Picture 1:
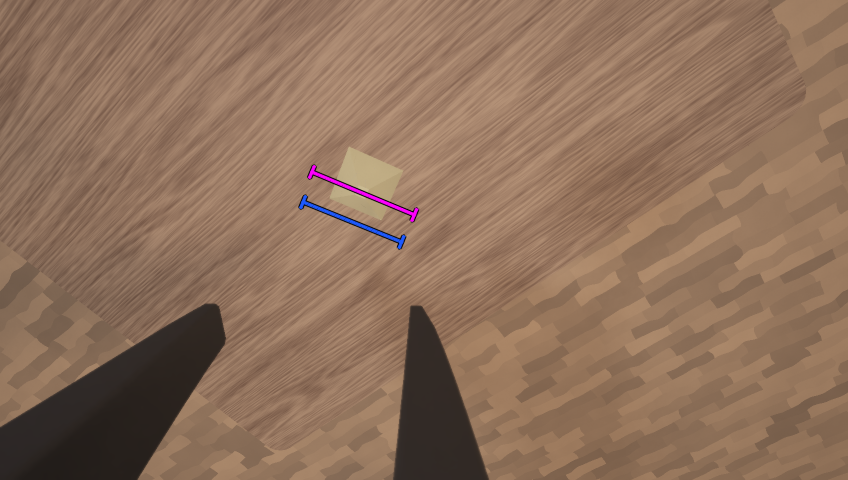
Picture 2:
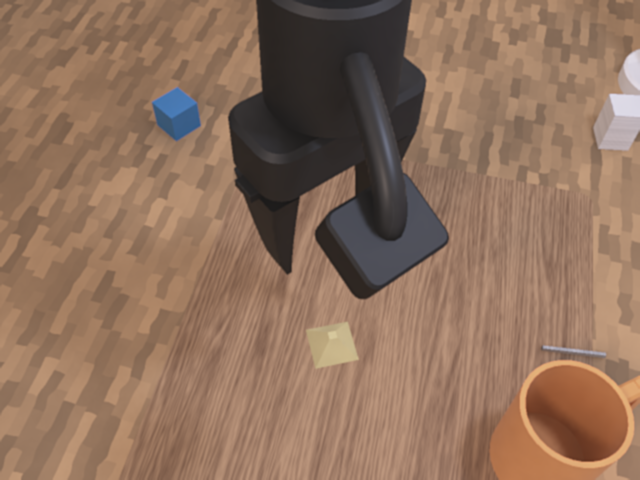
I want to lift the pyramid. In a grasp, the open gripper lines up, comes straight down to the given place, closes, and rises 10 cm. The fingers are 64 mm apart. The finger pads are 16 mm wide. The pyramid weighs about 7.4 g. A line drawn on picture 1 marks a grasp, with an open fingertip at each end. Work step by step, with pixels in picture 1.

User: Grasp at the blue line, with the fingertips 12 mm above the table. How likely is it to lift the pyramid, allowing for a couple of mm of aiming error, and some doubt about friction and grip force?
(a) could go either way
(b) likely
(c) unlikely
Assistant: Open fingertips: [303, 202] and [401, 242]
Way in: clear.
Between the pads: nothing. They close 6 mm to the side of it.
Answer: c
